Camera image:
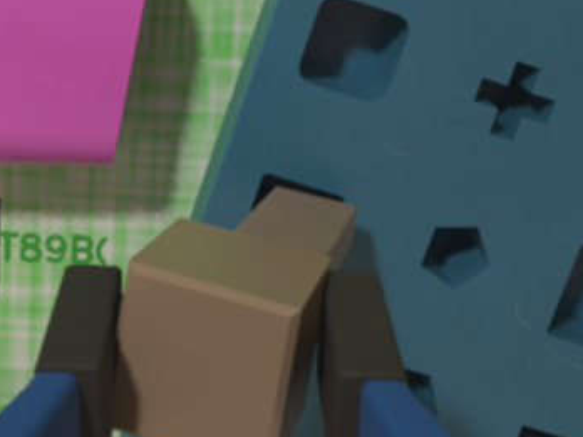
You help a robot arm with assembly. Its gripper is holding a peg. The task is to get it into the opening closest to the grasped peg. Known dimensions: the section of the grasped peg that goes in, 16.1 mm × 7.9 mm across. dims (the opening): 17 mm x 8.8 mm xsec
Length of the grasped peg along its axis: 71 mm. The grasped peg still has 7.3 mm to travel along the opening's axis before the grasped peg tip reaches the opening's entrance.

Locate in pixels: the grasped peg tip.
(312, 216)
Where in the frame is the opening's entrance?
(297, 205)
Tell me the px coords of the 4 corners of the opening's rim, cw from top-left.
(263, 171), (346, 197), (331, 238), (249, 213)
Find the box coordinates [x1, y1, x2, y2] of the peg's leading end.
[267, 186, 358, 247]
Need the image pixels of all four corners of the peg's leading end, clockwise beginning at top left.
(274, 186), (358, 207), (350, 247), (267, 225)
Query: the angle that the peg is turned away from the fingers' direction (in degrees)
19 degrees
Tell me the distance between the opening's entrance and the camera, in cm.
21.0 cm
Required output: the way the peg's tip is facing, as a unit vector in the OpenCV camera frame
[0.31, -0.07, 0.95]
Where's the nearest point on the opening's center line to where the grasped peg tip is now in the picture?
(301, 219)
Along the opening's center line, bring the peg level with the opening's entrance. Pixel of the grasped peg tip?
(308, 202)
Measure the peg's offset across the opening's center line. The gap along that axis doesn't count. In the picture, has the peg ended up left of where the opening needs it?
No
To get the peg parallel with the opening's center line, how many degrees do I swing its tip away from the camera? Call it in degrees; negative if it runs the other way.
-10
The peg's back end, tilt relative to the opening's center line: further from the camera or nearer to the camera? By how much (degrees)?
Nearer, 10 degrees
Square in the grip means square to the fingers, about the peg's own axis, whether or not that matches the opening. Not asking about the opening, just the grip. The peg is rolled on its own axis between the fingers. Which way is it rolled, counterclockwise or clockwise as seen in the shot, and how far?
Clockwise, 9°
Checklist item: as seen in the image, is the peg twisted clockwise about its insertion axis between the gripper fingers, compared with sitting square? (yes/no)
Yes
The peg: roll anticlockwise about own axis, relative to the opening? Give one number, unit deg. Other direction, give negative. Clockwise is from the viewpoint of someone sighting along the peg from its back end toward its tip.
9
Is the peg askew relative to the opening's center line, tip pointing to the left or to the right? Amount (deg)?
Right, 16 degrees
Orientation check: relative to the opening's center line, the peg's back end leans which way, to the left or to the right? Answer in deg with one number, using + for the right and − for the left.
-16
